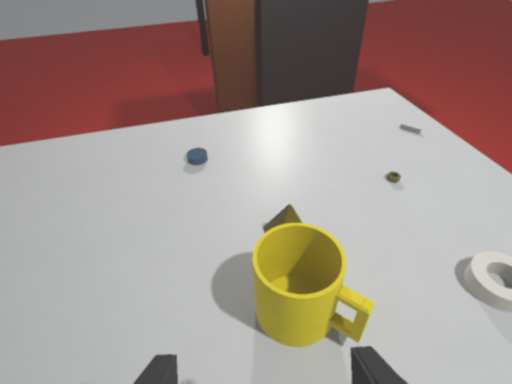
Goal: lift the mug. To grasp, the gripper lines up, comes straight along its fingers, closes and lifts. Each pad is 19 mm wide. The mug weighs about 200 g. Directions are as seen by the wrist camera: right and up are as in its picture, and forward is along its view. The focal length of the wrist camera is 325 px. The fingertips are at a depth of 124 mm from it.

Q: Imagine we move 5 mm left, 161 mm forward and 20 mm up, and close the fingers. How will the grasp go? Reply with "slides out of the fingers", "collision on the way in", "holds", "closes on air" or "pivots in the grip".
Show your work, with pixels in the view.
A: Open fingertips: (216, 249) and (291, 246)
Their height above the table: 78 mm
Way in: clear.
The fingers overlap it by 16 mm from their tips.
Width at the pads: 7 mm
Once gripped, the pads press on it about 15° from head-on.
Weight: about 200 g
Center of mass: (301, 291)
The pads can hold that.
Answer: holds

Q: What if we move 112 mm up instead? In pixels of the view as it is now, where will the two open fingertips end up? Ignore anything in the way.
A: (178, 84) and (351, 77)

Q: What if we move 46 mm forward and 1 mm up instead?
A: (199, 325) and (325, 320)
